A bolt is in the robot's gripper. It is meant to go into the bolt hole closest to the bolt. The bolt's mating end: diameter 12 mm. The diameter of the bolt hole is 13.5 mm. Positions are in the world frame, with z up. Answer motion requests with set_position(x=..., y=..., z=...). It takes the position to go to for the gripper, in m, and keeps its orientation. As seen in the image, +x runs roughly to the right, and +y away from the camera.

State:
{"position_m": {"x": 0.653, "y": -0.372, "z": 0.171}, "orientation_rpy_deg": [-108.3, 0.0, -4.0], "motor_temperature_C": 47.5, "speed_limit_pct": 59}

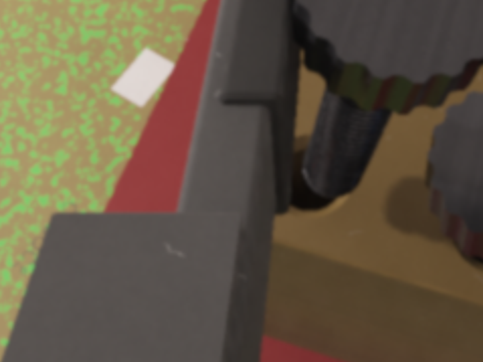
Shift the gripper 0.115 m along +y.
set_position(x=0.653, y=-0.257, z=0.171)

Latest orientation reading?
[-108.3, 0.0, -4.0]
